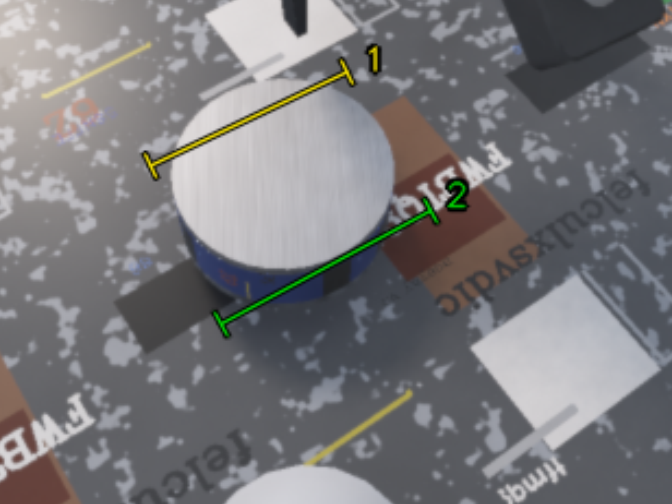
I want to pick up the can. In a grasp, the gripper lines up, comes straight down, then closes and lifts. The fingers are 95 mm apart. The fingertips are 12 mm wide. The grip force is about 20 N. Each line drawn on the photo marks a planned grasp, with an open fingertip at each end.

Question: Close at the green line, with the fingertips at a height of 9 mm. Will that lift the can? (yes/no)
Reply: no
